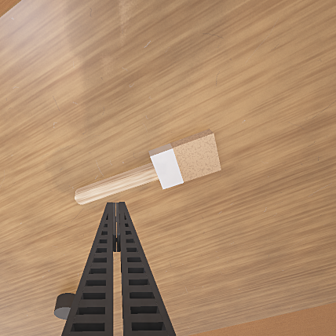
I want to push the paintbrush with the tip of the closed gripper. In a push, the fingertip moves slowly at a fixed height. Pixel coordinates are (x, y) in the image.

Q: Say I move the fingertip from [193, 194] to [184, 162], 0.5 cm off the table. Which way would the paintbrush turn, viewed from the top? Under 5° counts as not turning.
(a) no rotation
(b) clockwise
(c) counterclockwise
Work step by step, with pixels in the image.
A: In the image, it goes mostly up.
The center of mass is at [157, 170].
The push's line passes right of the center of mass.
Pushing up, right of the center of mass, turns it counterclockwise.
Answer: c
